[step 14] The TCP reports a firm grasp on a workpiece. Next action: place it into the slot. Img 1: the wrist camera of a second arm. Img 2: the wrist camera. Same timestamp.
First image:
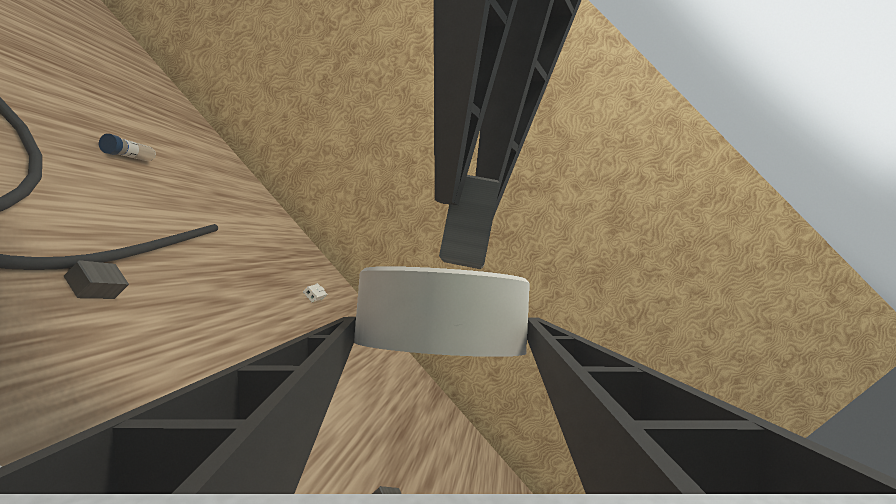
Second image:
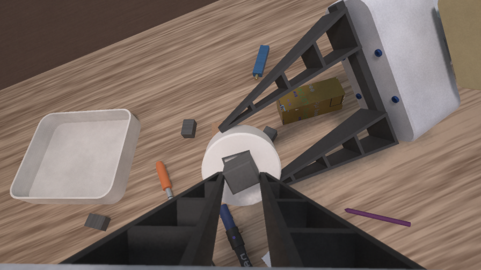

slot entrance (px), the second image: (238, 164)
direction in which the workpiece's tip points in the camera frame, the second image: [0.01, -0.15, 0.99]
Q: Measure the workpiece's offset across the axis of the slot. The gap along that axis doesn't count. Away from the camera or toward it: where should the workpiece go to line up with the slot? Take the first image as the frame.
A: Away from it
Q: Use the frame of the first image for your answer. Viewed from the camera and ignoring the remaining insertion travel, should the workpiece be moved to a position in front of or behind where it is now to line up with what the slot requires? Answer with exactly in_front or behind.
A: behind
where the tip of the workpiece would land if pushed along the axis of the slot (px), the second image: (241, 163)
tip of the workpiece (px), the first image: (461, 264)
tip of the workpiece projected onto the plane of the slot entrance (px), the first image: (461, 275)
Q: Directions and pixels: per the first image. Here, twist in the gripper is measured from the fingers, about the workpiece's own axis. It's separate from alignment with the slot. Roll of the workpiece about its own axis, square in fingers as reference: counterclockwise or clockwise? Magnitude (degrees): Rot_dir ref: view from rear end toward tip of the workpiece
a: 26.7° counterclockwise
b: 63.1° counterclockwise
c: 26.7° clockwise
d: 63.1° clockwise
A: a
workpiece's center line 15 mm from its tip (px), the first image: (471, 212)
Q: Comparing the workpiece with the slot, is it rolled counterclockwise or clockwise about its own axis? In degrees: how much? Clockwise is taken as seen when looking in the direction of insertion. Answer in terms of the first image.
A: 9.0° counterclockwise
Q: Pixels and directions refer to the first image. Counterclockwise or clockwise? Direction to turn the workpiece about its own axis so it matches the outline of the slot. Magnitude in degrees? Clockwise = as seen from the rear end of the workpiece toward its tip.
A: 9.0° clockwise
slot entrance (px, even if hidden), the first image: (462, 275)
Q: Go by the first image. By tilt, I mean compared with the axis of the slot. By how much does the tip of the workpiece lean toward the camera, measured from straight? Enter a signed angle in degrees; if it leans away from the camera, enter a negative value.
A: -2.2°
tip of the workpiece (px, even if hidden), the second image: (241, 165)
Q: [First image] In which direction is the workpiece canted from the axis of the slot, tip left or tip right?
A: left
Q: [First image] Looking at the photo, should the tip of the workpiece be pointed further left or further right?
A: It should be pointed further right.
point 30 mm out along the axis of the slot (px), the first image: (468, 173)
